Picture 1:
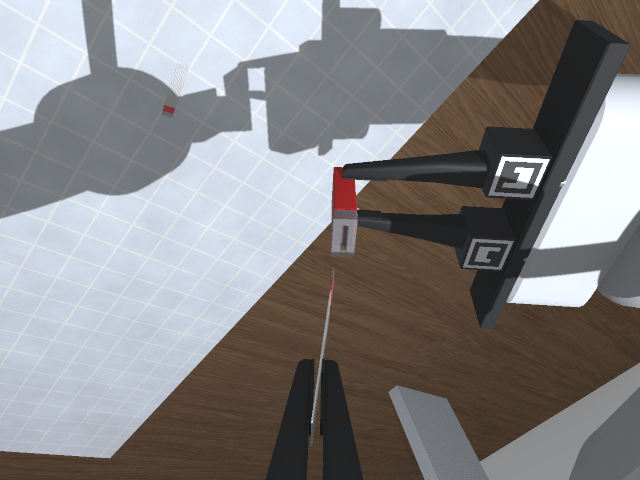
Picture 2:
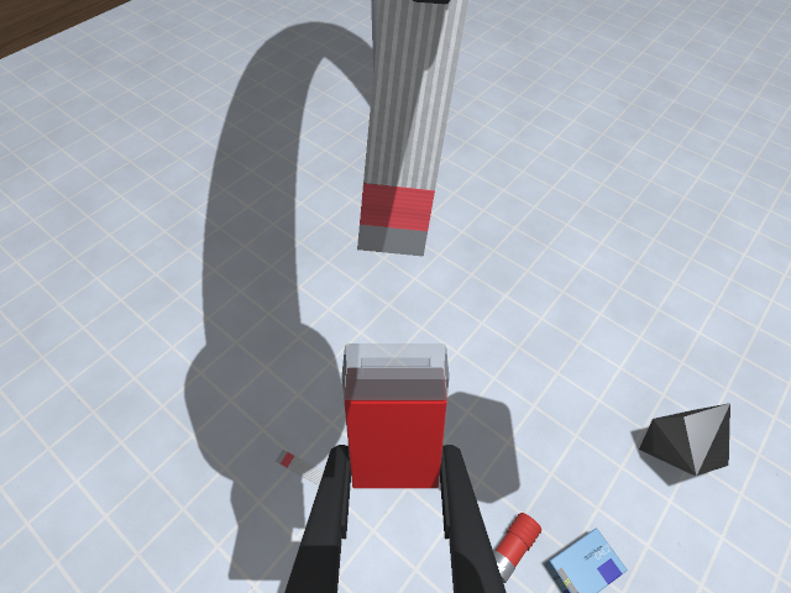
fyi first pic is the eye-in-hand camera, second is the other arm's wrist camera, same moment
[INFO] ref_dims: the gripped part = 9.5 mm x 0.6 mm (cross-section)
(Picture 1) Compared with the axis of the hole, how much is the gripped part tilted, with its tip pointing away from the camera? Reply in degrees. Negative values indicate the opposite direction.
7
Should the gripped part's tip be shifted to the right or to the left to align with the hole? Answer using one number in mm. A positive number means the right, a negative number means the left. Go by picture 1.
4
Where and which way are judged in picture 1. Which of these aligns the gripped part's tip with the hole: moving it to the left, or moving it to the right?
Right
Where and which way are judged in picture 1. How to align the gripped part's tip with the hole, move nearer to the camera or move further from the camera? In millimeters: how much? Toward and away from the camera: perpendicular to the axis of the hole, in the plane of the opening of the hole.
0 mm
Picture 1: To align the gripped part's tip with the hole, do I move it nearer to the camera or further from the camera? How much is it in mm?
0 mm
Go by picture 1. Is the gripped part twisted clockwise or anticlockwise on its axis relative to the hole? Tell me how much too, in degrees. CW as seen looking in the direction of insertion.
Anticlockwise, 1 deg
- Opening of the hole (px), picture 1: (344, 238)
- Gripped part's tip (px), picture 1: (332, 280)
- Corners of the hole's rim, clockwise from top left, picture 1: (342, 226), (348, 226), (345, 251), (340, 250)
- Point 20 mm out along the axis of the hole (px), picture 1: (345, 283)
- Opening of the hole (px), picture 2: (395, 360)
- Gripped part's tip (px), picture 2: (390, 252)
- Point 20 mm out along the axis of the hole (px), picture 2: (395, 258)
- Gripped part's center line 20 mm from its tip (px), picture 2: (409, 108)
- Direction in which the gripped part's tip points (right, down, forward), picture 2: [-0.12, 0.82, 0.56]
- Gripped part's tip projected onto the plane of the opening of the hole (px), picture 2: (391, 344)
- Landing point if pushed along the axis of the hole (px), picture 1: (332, 240)
